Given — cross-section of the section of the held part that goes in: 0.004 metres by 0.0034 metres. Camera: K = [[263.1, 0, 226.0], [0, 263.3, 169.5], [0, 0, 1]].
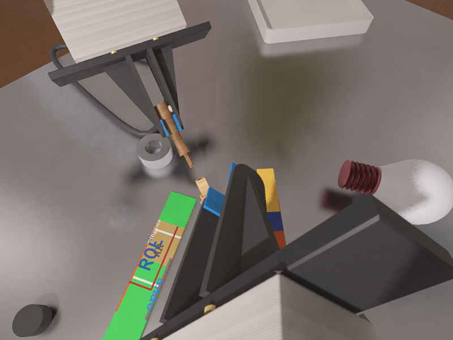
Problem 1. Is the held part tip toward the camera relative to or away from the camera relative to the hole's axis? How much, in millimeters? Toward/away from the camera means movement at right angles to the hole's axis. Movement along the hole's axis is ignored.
Can't tell exactly from this view: probably between 4.0 mm away and 21.0 mm away. I'd look again from closer, or from another side.
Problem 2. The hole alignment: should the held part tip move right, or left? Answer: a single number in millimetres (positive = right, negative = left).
+1.4
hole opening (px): (199, 179)
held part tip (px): (192, 166)
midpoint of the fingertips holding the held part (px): (173, 133)
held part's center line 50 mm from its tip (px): (165, 115)
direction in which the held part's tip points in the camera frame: [0.43, 0.87, 0.24]
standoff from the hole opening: 11.7 mm
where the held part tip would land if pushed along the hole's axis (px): (197, 178)
